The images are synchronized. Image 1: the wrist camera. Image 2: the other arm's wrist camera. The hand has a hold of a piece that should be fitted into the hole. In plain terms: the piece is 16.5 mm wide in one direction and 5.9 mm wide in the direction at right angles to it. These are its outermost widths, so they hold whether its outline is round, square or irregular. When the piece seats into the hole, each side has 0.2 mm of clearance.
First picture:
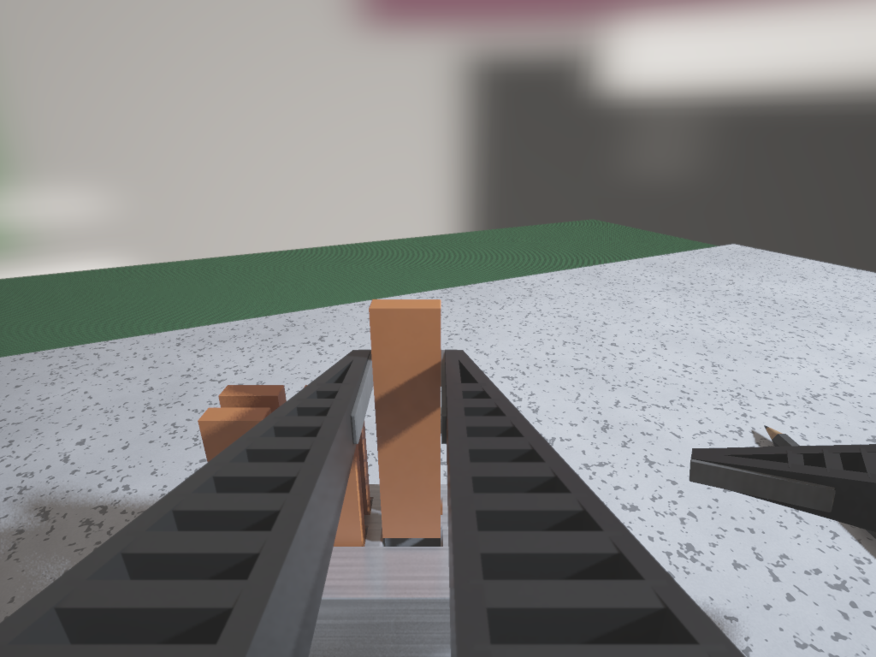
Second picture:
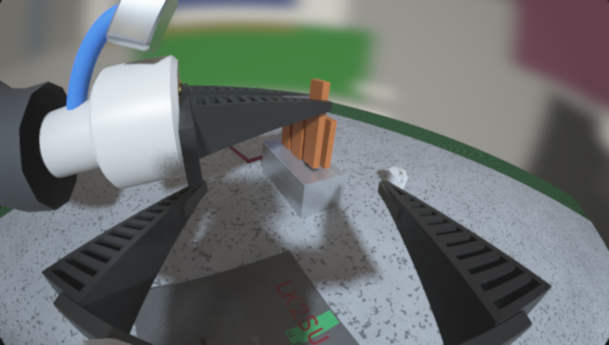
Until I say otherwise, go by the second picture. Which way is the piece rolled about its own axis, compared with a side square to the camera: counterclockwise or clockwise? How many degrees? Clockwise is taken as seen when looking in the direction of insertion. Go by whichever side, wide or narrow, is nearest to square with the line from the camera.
counterclockwise, 35°
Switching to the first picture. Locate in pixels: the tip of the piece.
(412, 530)
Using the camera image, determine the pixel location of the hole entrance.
(411, 535)
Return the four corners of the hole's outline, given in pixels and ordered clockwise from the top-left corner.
(384, 527), (440, 527), (440, 544), (381, 544)
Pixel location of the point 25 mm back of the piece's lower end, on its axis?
(410, 461)
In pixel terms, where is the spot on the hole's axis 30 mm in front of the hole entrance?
(409, 452)
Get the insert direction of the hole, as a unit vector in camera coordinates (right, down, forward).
[0.00, 0.92, 0.38]
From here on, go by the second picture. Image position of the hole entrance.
(310, 165)
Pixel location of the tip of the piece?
(310, 163)
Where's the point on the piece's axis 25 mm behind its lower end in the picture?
(313, 136)
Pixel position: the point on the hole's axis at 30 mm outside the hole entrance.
(314, 133)
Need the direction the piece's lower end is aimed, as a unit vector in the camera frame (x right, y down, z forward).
[-0.09, 0.86, 0.50]
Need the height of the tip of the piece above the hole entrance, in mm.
2.2 mm
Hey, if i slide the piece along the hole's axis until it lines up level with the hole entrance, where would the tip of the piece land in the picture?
(310, 166)
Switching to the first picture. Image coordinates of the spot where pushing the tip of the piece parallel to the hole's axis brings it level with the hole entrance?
(412, 536)
